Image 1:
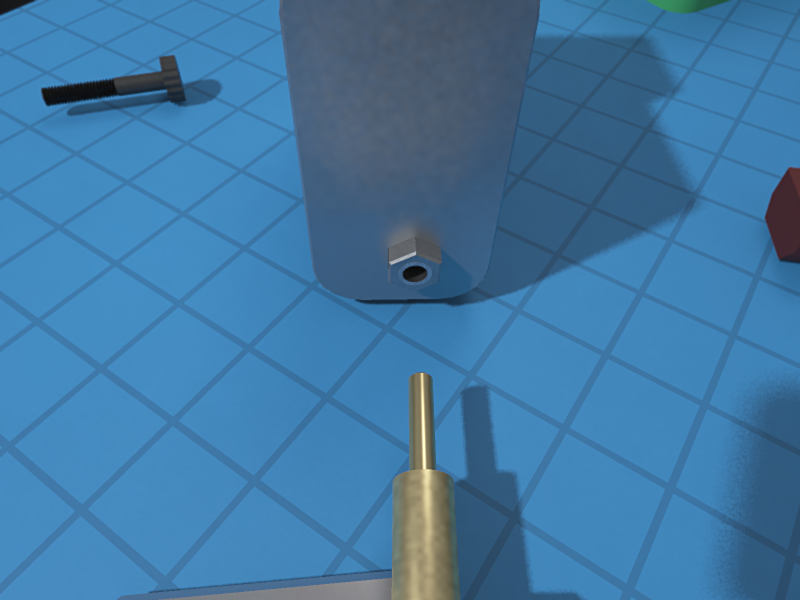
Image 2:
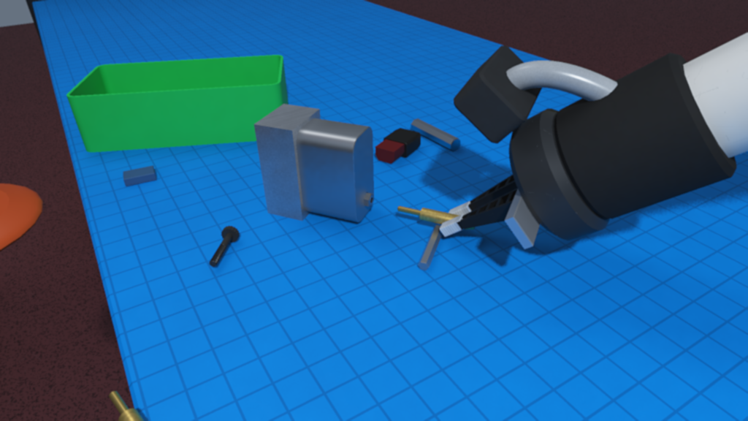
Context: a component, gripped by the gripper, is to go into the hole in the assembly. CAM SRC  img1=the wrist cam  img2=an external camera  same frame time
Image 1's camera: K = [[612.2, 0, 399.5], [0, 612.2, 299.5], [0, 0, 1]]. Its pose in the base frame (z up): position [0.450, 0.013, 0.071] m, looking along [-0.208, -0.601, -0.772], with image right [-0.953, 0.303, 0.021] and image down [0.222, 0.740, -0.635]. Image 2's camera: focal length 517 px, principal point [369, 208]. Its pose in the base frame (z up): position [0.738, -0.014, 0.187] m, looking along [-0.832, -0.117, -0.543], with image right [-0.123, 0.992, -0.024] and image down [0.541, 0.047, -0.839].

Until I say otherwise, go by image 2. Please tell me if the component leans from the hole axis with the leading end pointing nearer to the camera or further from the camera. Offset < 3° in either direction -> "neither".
neither
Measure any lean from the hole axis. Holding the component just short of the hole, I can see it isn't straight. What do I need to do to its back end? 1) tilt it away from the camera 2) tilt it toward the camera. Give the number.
1
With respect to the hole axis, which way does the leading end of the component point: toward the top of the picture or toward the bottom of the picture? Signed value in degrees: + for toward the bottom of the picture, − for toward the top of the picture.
-1
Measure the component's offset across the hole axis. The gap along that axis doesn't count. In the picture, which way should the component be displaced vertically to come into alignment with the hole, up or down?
Up
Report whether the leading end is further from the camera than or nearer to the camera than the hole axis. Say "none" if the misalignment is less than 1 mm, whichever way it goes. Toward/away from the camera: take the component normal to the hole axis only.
further
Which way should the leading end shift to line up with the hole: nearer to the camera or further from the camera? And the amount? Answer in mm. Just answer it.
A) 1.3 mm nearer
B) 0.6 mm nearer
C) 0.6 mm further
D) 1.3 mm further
A
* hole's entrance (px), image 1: [414, 273]
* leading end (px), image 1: [420, 376]
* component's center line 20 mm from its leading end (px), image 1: [423, 495]
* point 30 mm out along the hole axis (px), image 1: [425, 422]
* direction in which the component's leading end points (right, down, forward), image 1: [0.00, -0.77, 0.64]
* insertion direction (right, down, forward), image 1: [-0.04, -0.77, 0.63]
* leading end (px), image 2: [398, 208]
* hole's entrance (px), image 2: [371, 200]
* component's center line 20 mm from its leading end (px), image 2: [424, 214]
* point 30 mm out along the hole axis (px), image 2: [410, 208]
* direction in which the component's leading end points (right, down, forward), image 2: [-0.91, -0.20, 0.37]
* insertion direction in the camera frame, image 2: [-0.92, -0.19, 0.34]
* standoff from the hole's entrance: 20.4 mm
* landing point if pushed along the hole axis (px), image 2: [371, 202]
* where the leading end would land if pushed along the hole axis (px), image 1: [414, 282]
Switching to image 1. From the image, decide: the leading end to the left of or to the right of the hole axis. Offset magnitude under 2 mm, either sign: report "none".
none
